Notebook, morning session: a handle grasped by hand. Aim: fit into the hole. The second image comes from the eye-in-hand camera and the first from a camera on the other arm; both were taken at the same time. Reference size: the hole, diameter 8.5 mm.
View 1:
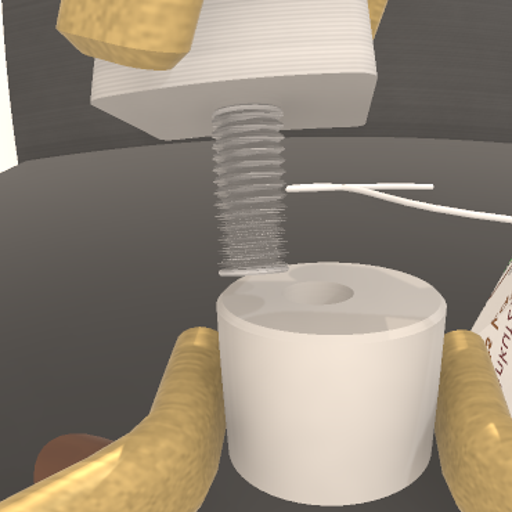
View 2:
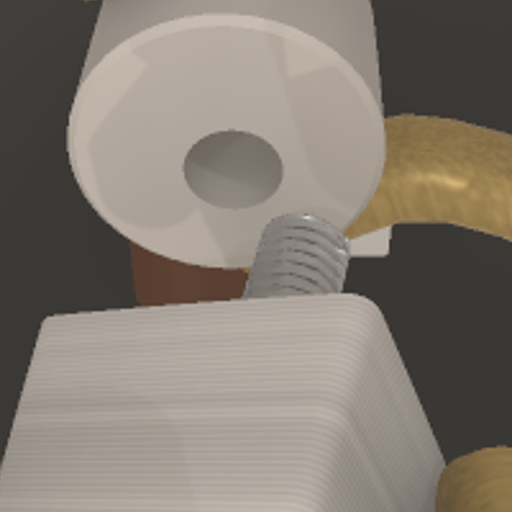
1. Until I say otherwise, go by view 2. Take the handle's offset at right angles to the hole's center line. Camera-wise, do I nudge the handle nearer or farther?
nearer
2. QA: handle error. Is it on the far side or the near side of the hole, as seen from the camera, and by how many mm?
Far side, 4.7 mm
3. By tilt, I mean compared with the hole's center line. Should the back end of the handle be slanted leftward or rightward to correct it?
It should be slanted rightward.
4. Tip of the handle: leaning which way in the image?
Right
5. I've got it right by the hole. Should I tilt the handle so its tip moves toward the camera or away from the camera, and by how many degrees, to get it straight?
Tip away from the camera, 8°
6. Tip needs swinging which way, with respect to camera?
Away from the camera.
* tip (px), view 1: [254, 273]
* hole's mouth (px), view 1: [317, 292]
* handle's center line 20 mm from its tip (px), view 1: [246, 92]
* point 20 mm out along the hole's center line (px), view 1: [319, 119]
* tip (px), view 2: [307, 242]
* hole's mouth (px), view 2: [233, 170]
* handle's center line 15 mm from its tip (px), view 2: [267, 383]
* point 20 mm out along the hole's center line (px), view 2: [220, 337]
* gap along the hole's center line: 3.6 mm
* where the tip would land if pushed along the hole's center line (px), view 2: [307, 215]
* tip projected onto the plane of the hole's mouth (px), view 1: [255, 304]
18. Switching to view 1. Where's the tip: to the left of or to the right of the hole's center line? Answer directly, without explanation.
left
